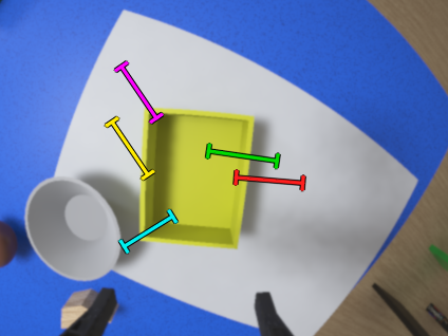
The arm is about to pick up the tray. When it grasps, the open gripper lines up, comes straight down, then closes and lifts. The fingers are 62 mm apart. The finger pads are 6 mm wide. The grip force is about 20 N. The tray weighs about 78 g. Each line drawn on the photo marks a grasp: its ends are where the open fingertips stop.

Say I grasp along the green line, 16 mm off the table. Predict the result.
It's held firmly, and lifts cleanly.
